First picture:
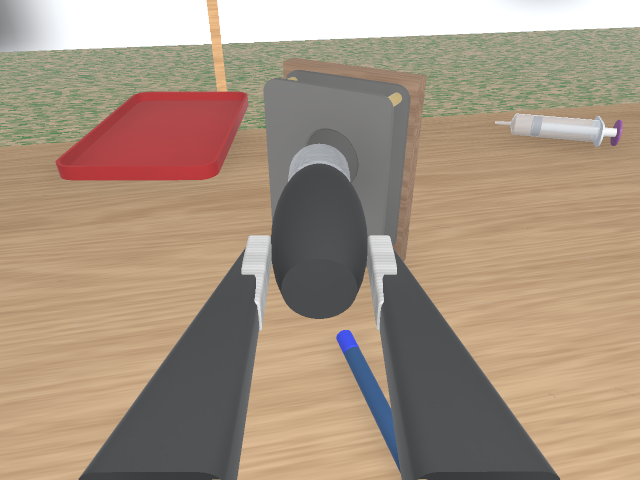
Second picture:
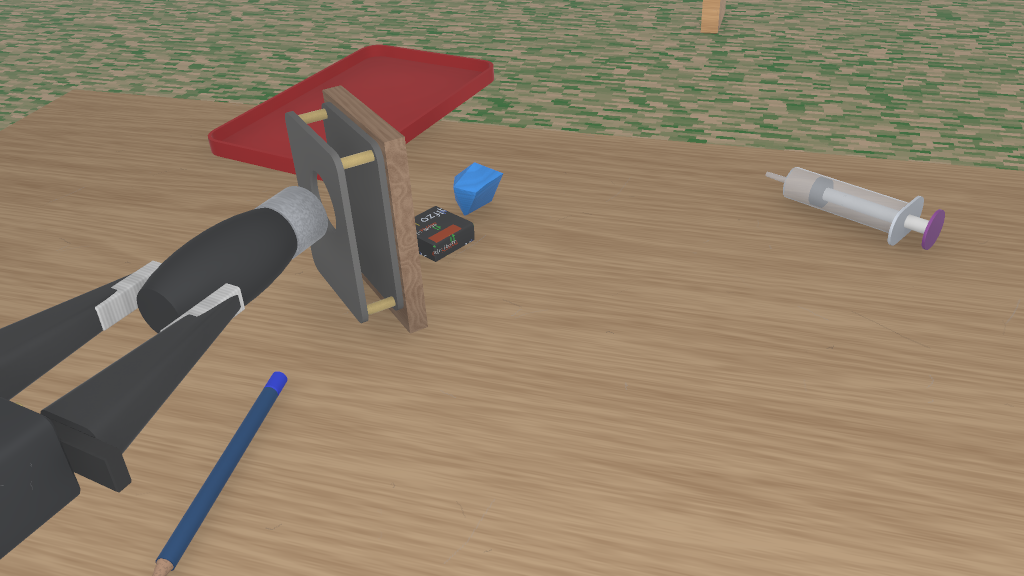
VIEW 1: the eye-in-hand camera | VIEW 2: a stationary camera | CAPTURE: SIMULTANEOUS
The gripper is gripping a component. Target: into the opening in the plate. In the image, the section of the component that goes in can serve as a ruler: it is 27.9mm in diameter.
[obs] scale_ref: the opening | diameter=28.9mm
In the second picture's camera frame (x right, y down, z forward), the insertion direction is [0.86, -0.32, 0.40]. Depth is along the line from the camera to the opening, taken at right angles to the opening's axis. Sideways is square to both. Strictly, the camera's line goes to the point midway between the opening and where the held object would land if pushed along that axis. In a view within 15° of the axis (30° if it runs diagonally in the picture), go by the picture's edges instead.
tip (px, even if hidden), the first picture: x=319, y=170
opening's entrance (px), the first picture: x=329, y=159
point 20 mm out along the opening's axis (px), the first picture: x=307, y=174
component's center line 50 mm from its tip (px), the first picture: x=319, y=224
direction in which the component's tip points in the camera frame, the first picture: [0.00, -0.53, 0.85]
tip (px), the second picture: x=304, y=212
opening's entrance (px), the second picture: x=323, y=202
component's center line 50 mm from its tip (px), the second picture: x=230, y=264
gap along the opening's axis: 9.1 mm
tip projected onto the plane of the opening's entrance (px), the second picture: x=323, y=206
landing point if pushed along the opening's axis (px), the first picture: x=328, y=164

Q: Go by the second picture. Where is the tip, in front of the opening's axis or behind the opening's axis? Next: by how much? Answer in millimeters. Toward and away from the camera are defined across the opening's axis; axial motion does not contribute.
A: behind, 1.7 mm

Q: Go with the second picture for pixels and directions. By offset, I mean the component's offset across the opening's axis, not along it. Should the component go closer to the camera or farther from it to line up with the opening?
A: Closer

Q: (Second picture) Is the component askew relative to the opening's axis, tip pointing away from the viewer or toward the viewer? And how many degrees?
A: away, 28°

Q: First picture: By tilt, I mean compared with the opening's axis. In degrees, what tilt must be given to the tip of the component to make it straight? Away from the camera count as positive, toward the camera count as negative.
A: -25°

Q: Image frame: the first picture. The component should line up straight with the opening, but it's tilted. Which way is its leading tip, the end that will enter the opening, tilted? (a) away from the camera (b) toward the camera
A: a
